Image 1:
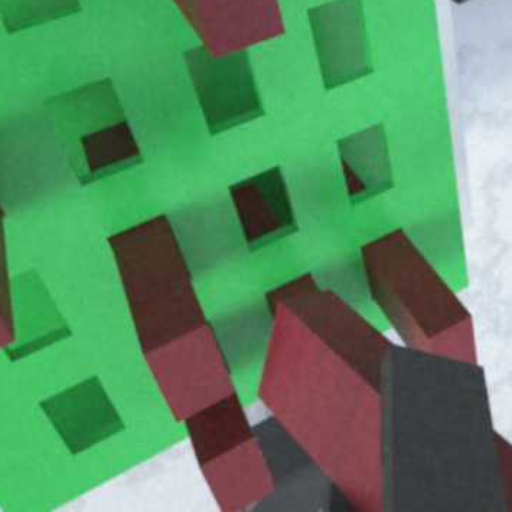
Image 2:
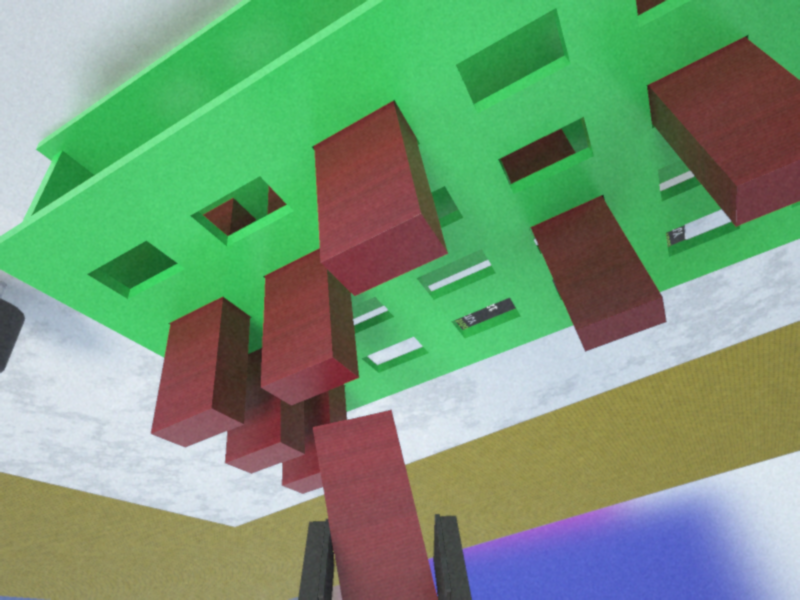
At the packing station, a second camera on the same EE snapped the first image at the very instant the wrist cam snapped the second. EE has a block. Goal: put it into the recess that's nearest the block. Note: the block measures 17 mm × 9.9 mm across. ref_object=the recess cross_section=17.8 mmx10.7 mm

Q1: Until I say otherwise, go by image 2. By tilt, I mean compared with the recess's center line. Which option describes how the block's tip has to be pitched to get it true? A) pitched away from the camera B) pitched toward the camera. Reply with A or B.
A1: A

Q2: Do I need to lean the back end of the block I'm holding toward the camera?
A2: Yes.

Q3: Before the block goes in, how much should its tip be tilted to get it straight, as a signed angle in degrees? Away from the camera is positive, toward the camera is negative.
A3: +12°

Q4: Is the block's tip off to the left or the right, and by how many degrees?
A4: The left, 6°

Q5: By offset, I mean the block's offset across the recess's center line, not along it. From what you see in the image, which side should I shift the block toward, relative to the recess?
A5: The right

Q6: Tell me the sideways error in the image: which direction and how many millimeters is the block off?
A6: Left, 3.3 mm

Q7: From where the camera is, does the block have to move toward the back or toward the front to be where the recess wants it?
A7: back

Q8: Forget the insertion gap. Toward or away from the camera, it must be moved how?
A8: Away from the camera

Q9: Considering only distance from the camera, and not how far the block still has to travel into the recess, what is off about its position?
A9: It is too close to the camera
